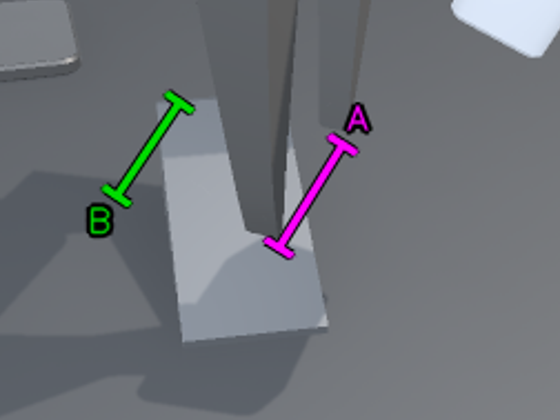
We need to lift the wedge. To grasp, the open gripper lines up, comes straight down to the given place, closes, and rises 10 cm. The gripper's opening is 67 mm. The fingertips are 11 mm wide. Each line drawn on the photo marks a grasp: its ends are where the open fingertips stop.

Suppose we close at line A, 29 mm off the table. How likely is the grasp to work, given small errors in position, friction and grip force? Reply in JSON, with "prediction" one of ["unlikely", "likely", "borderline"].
{"prediction": "unlikely"}
